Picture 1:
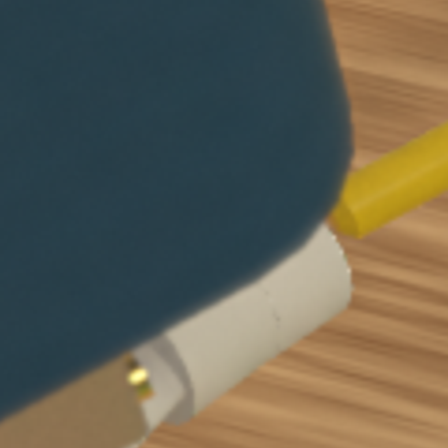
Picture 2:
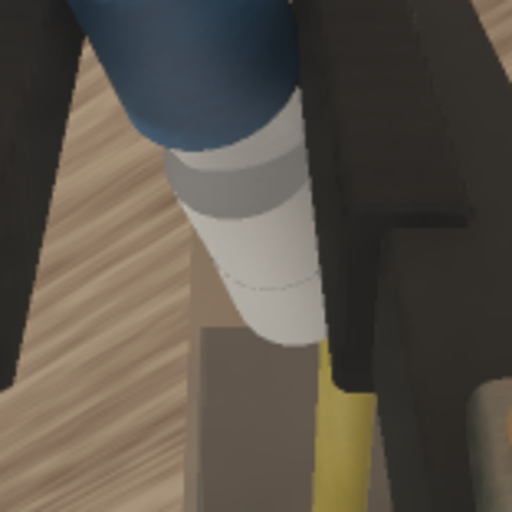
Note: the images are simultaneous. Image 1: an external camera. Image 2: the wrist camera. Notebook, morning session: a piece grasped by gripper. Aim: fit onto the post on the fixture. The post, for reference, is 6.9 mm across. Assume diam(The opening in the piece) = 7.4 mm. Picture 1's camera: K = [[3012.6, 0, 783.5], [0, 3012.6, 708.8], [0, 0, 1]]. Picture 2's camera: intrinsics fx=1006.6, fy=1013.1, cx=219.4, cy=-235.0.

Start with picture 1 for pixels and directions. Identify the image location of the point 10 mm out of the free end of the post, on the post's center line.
(255, 260)
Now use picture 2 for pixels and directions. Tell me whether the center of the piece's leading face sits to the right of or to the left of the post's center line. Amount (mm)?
left, 6.0 mm
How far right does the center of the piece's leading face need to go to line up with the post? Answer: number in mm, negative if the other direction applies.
+6.0
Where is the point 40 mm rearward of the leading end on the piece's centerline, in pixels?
(195, 27)
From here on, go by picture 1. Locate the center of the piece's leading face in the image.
(305, 253)
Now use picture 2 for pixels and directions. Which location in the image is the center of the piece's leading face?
(299, 273)
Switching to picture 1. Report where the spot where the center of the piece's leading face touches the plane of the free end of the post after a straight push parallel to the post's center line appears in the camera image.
(354, 226)
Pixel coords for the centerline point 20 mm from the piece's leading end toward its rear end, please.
(171, 342)
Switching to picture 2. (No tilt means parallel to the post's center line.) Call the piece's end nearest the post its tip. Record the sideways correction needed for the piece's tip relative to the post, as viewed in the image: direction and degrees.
Left, 13°
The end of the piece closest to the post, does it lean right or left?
It leans right.
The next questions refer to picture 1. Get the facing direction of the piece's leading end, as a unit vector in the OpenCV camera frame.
[0.63, -0.56, 0.54]
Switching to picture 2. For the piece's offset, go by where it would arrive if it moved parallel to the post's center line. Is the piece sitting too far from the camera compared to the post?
No
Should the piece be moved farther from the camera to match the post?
Yes
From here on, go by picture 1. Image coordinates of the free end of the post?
(332, 218)
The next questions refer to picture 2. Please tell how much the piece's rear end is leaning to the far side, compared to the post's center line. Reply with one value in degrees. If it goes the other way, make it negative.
-16
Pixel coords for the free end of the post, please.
(354, 273)
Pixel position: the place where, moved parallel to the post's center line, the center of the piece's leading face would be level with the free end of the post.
(297, 317)
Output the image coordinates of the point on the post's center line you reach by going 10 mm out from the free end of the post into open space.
(358, 204)
